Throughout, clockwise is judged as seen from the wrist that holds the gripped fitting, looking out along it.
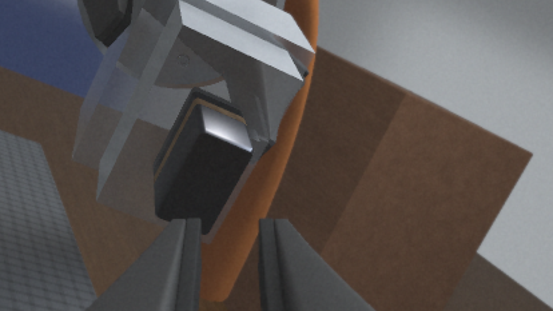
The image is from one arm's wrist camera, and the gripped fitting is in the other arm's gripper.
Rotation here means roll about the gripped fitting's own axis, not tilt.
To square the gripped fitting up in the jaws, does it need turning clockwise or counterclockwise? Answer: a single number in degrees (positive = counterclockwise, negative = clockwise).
16
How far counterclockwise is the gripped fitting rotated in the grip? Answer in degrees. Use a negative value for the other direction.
-16
